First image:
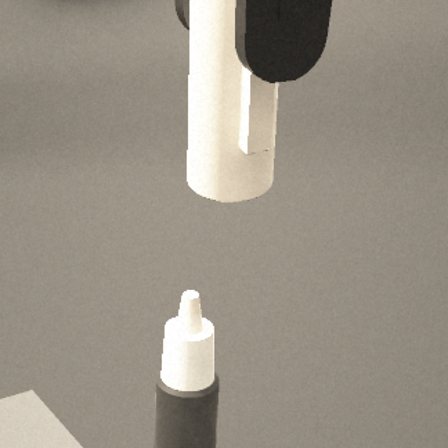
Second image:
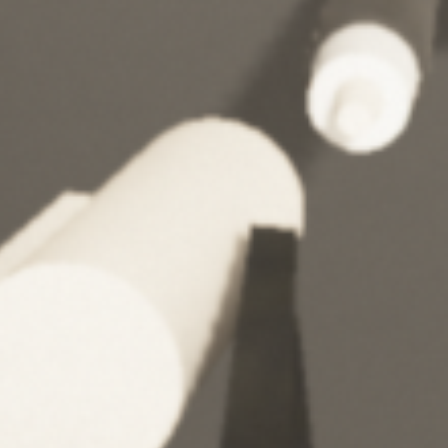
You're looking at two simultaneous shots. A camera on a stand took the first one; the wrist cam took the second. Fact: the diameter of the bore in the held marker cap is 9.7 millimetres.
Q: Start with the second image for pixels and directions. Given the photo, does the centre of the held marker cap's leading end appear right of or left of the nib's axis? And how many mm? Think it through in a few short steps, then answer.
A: Leading end at (215, 207), nib at (354, 119)
Gap along the axis ≈ 23.0 mm
Pushed straight on, it lands at (246, 127)
Its miss has a component of 108.1 px left
Scale that way ≈ 13.17 px/mm
Offset = 108.1 / 13.17 = 8.2 mm
Answer: Left, 8.2 mm
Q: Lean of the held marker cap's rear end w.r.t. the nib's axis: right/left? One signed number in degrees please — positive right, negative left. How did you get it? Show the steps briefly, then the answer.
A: Leading end at (215, 207)
30 mm back along its center line: (121, 314)
If it were straight, that would be at (159, 346)
The difference has a component of 37.8 px left
At about 17.54 px/mm, that's 37.8 / 17.54 = 2.2 mm
Its rear end leans asin(2.2 / 30) = 4° that way, so its leading end points right
Answer: -4
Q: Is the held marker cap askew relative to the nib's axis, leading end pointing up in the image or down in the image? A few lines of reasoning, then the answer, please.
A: Leading end at (215, 207)
30 mm back along its center line: (121, 314)
If it were straight, that would be at (159, 346)
The difference has a component of 29.8 px up in the image
At about 16.86 px/mm, that's 29.8 / 16.86 = 1.8 mm
Its rear end leans asin(1.8 / 30) = 3° that way, so its leading end points down in the image
Answer: Down
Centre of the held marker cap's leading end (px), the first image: (229, 180)
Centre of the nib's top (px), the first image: (190, 294)
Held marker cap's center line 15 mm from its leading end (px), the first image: (233, 86)
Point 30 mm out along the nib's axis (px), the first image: (197, 114)
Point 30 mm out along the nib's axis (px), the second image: (330, 226)
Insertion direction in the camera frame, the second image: [0.10, -0.24, 0.97]
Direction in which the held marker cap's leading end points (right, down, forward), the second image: [0.17, -0.18, 0.97]
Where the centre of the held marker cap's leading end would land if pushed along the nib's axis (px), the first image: (222, 318)
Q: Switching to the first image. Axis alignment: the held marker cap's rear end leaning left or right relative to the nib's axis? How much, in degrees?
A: Left, 1°
